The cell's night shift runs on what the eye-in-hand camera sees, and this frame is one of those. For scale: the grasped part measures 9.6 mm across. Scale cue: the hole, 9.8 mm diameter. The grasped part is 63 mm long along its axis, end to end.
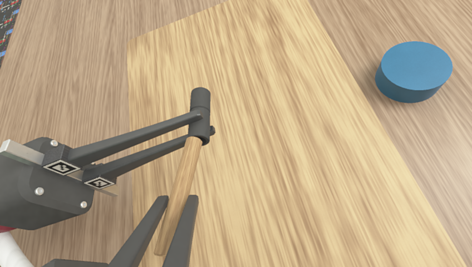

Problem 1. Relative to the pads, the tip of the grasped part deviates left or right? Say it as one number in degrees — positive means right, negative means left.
10.5
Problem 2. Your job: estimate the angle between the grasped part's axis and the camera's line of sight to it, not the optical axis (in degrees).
64.9°
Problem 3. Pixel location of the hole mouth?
[198, 141]
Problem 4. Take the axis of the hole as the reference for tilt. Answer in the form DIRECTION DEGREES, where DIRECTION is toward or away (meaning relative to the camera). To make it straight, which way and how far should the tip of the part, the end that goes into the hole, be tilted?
away 5.0
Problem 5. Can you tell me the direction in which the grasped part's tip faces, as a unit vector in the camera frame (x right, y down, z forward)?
[0.17, -0.86, 0.48]
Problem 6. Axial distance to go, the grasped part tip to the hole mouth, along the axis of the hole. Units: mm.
3 mm
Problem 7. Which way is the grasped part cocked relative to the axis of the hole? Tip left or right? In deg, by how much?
Right, 10.6°
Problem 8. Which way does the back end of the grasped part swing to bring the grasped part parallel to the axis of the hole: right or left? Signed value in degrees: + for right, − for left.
10.6
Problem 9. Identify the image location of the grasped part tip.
[194, 139]
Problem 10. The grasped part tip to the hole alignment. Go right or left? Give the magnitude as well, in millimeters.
Right, 2 mm
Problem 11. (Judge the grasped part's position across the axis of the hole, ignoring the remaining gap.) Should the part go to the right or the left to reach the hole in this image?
The right
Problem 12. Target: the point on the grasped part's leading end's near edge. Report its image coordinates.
[194, 136]
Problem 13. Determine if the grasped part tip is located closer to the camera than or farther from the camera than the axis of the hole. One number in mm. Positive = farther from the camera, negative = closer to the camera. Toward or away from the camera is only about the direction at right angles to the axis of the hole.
-7
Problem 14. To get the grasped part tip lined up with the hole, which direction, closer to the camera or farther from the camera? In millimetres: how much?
Farther, 7 mm
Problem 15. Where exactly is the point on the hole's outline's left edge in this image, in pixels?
[190, 140]
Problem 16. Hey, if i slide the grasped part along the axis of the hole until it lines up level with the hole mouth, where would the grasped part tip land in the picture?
[195, 135]
